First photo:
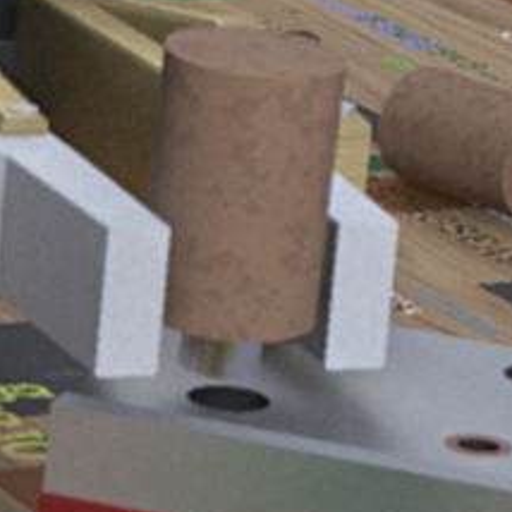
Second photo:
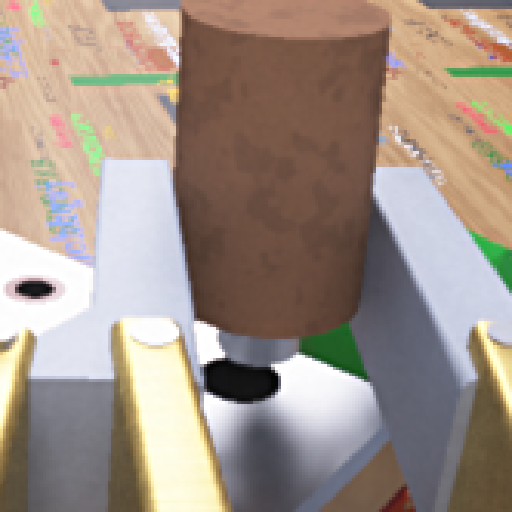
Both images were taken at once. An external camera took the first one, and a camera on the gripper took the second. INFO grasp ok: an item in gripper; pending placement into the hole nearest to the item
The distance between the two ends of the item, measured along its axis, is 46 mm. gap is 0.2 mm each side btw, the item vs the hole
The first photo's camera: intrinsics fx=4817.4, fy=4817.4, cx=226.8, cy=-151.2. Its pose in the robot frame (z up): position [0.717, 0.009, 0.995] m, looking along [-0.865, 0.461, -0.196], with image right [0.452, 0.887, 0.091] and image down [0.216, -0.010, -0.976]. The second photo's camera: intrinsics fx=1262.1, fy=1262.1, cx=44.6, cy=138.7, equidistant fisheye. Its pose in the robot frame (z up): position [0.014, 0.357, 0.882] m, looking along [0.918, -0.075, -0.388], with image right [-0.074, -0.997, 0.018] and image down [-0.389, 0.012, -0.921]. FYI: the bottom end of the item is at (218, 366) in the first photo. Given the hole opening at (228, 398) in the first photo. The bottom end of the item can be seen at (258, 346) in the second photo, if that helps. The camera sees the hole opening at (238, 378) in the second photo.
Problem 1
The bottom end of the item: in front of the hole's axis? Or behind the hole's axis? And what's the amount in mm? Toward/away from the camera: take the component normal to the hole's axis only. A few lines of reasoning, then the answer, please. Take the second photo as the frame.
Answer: The second photo: tip at (258, 346), hole at (238, 378)
The first photo: tip at (218, 366), hole at (228, 398)
Let g be the gap along the axis, d the offset away from the second photo's camera, and s the offset to the right in the second photo
s ≈ 2.1 mm
In the second photo it looks 4.6 mm out along the axis: 0.84 g + 0.55 d = 4.6
In the first photo it looks 4.2 mm out along the axis: 0.95 g - 0.3 d - 0.07 s = 4.2
Solving: g = 4.9 mm, d = 0.9 mm
Answer: 0.9 mm behind
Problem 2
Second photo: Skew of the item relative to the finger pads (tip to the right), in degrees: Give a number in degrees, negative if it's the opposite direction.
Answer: 0
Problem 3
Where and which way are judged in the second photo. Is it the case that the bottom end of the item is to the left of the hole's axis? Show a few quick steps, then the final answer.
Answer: Tip at (258, 346), hole at (238, 378)
Gap along the axis ≈ 4.9 mm
Pushed straight in, it lands at (254, 376)
Its miss has a component of 15.6 px to the right
Scale that way ≈ 7.42 px/mm
Offset = 15.6 / 7.42 = 2.1 mm
Answer: No
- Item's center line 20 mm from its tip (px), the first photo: (234, 230)
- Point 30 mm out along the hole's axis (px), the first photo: (248, 191)
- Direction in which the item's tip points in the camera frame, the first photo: [-0.11, 0.97, 0.23]
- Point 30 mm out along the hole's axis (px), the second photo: (260, 174)
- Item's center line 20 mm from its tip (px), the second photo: (271, 208)
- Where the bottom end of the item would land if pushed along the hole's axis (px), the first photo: (215, 400)
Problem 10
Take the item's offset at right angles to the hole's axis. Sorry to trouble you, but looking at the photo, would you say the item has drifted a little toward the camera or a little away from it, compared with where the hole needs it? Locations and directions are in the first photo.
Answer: toward
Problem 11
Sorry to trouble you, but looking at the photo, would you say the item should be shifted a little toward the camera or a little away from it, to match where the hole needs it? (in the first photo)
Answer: away
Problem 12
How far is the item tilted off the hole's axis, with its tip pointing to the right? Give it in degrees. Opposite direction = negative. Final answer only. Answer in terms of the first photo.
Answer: -1
